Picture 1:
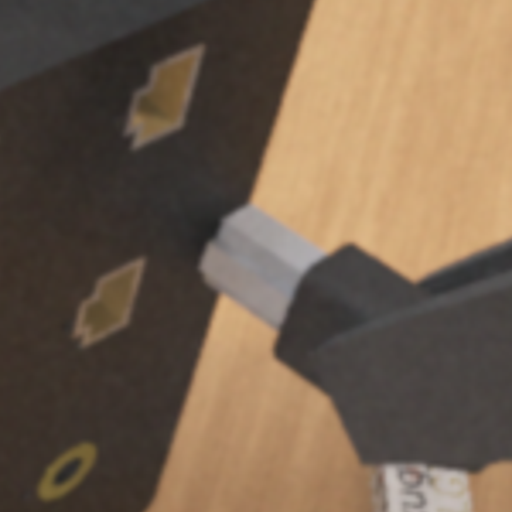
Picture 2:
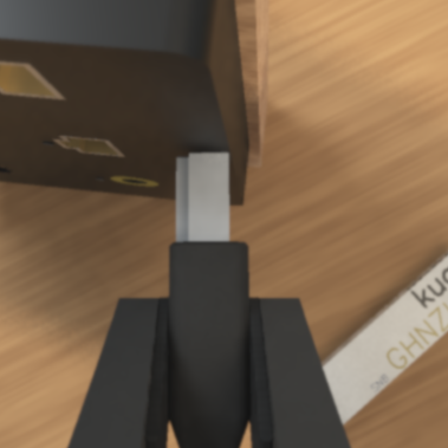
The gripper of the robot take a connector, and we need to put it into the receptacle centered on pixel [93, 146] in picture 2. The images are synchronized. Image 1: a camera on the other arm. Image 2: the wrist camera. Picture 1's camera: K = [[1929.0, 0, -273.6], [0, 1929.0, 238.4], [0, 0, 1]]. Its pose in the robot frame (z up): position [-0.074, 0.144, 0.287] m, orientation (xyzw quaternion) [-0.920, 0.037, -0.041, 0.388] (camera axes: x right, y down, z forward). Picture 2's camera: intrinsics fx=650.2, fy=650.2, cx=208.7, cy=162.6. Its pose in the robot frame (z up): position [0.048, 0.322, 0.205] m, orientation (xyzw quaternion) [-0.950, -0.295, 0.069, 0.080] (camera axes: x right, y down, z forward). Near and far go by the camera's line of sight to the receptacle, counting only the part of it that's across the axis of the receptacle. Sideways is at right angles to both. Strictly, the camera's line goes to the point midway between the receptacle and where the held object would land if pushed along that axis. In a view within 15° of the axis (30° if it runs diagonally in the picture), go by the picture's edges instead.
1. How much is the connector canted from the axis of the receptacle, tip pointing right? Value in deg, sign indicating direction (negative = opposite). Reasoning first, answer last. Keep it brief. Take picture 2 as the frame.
Tip at x=208, y=159
30 mm back along its center line: x=209, y=336
If it were straight, that would be at x=188, y=335
The difference has a component of 20.4 px right
At about 6.0 px/mm, that's 20.4 / 6.0 = 3.4 mm
Its back end leans asin(3.4 / 30) = 7° that way, so its tip points left
Answer: -7

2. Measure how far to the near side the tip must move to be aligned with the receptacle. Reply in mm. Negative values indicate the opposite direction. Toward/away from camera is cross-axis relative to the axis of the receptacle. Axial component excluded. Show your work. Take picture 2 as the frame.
Picture 2: tip at x=208, y=159, receptacle at x=93, y=146
Picture 1: tip at x=226, y=240, receptacle at x=112, y=302
Let g be the gap along the axis, d the offset away from picture 2's camera, and s the offset to the right in picture 2
s ≈ 20.5 mm
In picture 2 it looks -0.8 mm out along the axis: 0.98 g + 0.18 d - 0.02 s = -0.8
In picture 1 it looks -17.6 mm across the axis (down is positive): 0.77 d - 0.63 s = -17.6
Solving: g = 0.7 mm, d = -6.1 mm
Answer: -6.1

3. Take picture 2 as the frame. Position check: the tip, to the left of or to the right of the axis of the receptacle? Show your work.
Tip at x=208, y=159, receptacle at x=93, y=146
Gap along the axis ≈ 0.6 mm
Pushed straight in, it lands at x=209, y=155
Its miss has a component of 115.7 px right
Scale that way ≈ 5.65 px/mm
Offset = 115.7 / 5.65 = 20.5 mm
Answer: right

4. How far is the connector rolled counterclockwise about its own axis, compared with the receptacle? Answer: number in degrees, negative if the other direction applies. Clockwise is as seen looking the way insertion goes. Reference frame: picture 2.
-5

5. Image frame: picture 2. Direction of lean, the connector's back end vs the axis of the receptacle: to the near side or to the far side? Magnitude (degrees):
near side, 2°
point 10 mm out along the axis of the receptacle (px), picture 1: x=161, y=346
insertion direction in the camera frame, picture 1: [-0.56, -0.60, 0.58]
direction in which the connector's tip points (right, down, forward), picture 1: [-0.65, -0.54, 0.53]
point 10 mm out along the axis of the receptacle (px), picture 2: x=85, y=201
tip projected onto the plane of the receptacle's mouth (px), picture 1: x=223, y=238
